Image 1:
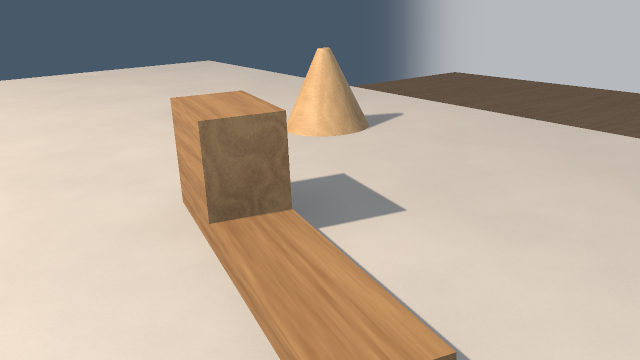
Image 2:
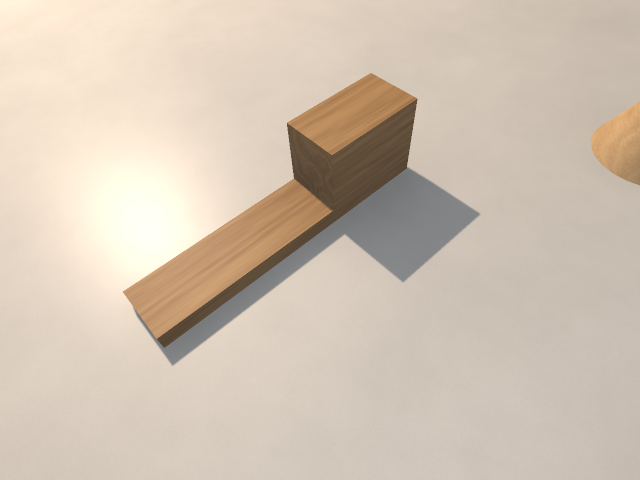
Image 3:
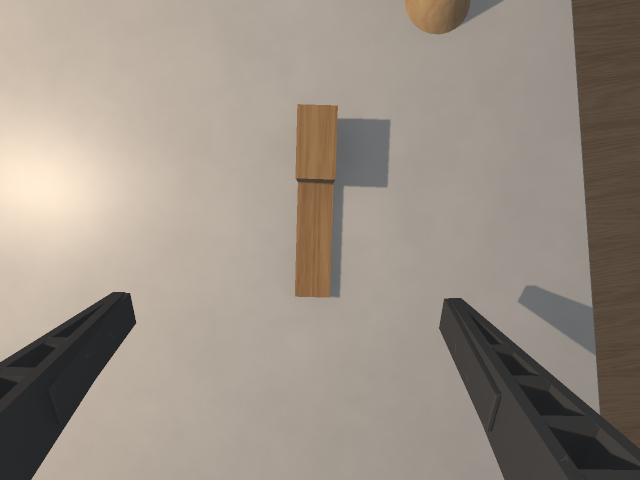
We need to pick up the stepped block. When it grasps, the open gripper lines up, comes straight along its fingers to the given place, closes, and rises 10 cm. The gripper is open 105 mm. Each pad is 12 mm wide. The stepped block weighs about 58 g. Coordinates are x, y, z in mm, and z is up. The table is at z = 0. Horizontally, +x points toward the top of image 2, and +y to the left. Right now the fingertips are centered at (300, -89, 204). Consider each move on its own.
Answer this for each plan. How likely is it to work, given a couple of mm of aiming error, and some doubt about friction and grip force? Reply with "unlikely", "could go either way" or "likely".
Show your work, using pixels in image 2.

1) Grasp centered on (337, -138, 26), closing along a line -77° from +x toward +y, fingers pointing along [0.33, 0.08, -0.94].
Open fingertips: (201, 185) and (421, 143)
Their height above the table: 26 mm
Way in: clear.
The fingers overlap it by 21 mm from their tips.
They meet a corner or a slope.
That's too steep for friction to hold.
Answer: unlikely

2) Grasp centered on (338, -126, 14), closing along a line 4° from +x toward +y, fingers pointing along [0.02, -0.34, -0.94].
Open fingertips: (288, 115) and (292, 273)
Their height above the table: 14 mm
Way in: clear.
The fingers overlap it by 10 mm from their tips.
They only catch its edge, so the first finger pushes it aside.
Answer: unlikely
